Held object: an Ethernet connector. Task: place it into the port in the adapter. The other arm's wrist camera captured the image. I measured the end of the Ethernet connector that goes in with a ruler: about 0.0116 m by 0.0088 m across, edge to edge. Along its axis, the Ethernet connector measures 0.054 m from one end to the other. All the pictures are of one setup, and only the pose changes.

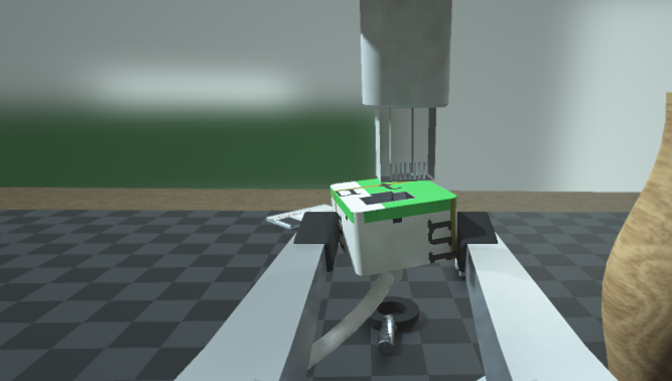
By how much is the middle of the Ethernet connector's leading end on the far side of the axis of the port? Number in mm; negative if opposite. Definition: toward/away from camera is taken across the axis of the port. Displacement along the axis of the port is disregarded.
-13.0

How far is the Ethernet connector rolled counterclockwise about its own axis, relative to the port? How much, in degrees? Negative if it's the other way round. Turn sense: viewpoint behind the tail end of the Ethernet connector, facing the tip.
-9
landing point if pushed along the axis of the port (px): x=406, y=211

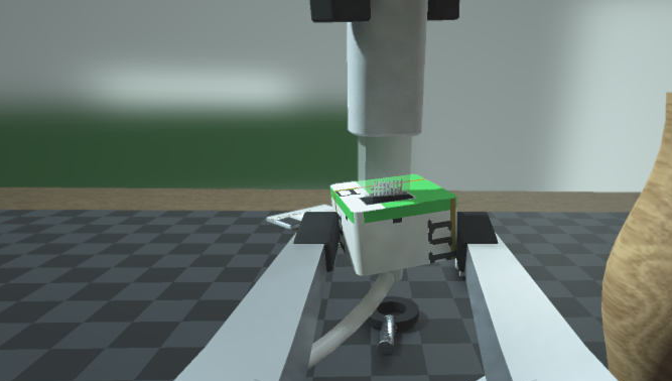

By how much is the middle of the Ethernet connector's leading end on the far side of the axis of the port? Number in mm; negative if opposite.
2.2

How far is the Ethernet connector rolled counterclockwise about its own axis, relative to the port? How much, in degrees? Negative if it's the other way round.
2
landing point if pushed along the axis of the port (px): x=383, y=196

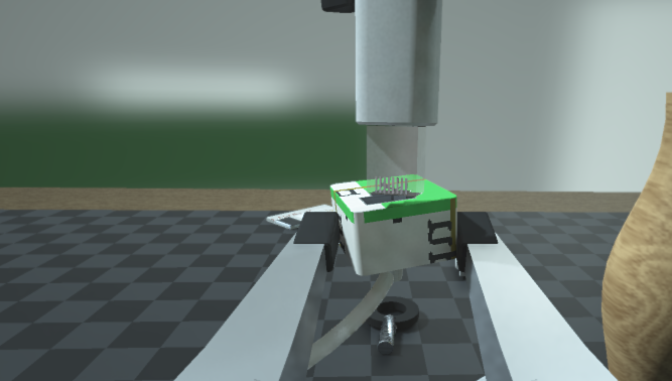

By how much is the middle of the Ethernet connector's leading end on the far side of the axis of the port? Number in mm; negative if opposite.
-9.6

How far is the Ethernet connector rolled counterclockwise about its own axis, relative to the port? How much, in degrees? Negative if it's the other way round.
-37
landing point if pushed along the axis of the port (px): x=396, y=208

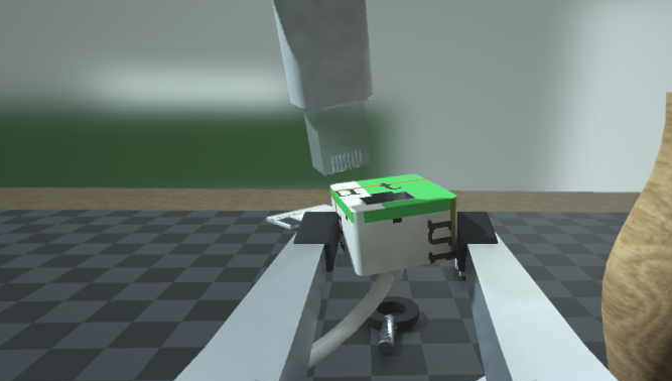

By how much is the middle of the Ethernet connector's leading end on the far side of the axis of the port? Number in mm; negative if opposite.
-3.3

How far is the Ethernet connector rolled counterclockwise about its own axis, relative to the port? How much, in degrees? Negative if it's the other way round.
13
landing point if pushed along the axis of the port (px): x=345, y=204

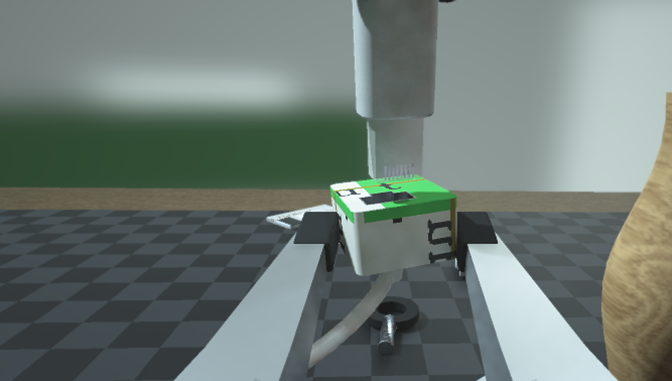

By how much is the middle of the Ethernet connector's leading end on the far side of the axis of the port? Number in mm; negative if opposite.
-0.4

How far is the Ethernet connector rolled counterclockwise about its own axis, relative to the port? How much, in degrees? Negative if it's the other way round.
0
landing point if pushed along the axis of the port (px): x=396, y=197

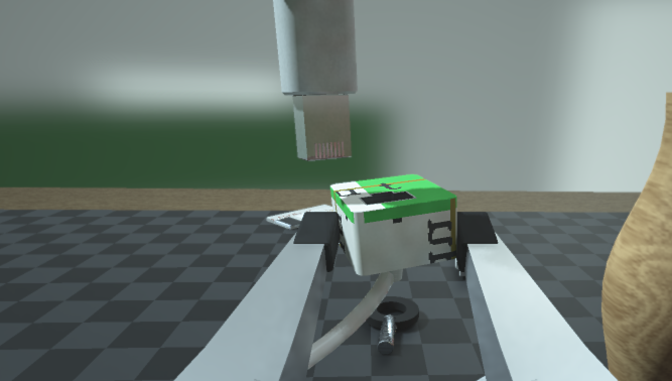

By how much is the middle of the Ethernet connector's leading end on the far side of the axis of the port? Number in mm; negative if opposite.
4.5

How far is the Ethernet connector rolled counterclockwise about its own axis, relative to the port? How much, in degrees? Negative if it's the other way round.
14
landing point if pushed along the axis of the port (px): x=329, y=198
